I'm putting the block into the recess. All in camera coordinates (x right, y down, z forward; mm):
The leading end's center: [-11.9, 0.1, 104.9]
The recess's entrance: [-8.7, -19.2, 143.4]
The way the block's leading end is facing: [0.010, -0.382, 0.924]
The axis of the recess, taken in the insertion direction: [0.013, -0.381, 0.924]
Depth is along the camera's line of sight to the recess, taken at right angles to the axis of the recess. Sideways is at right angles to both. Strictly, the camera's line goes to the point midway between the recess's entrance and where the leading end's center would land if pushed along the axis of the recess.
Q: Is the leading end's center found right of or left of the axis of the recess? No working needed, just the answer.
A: left
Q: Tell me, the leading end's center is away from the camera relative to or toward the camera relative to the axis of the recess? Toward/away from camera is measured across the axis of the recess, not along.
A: away
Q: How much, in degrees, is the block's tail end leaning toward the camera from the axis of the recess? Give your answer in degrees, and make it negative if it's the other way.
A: 0.0
